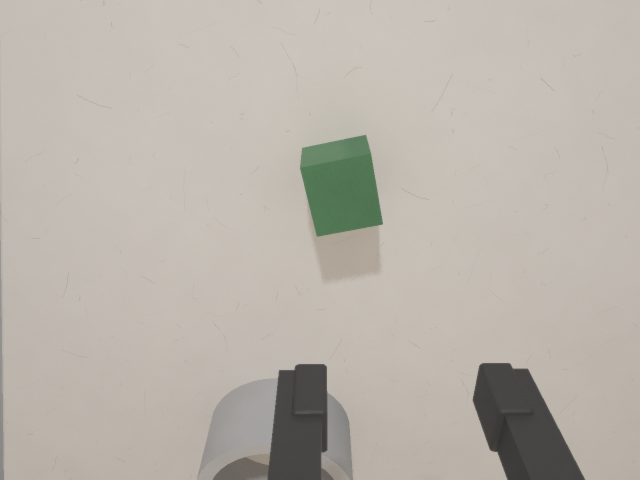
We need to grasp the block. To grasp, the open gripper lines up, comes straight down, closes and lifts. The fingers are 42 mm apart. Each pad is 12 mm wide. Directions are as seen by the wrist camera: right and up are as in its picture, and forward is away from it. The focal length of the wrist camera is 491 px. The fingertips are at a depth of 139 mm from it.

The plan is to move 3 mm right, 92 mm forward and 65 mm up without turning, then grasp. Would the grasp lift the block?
No
